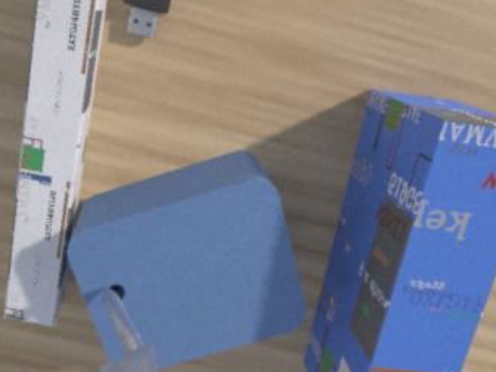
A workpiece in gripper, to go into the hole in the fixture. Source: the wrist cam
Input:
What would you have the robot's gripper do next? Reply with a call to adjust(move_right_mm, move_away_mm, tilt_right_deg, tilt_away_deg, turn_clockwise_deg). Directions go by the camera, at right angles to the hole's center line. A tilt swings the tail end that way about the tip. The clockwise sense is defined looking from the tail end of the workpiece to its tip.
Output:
adjust(3.4, 1.0, -17, 0, 0)
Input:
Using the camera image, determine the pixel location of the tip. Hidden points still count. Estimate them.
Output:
[104, 287]
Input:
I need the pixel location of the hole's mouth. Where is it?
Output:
[116, 292]
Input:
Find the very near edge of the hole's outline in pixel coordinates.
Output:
[117, 284]
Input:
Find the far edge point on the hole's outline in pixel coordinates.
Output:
[114, 300]
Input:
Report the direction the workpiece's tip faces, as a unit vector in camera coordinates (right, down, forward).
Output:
[-0.30, -0.46, 0.84]
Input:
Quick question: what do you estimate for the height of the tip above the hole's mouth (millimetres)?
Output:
0.2 mm
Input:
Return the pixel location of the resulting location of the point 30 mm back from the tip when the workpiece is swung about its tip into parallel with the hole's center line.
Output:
[94, 338]
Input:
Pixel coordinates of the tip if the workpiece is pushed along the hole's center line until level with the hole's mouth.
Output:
[104, 287]
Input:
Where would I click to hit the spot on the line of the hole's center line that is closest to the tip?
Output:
[116, 292]
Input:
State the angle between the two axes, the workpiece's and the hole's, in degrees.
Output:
17°
